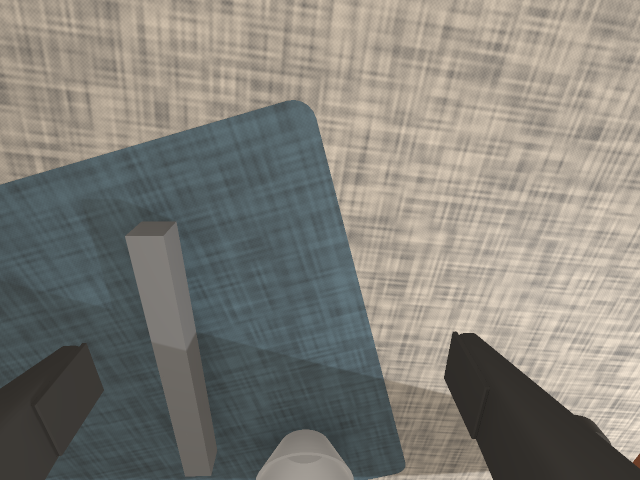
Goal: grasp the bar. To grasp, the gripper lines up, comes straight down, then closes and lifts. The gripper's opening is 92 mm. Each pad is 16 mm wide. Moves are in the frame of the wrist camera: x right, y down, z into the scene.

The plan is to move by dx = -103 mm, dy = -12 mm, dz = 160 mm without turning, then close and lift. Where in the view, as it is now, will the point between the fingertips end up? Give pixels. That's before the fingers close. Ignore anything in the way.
[160, 267]

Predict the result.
It's held firmly, and lifts cleanly.
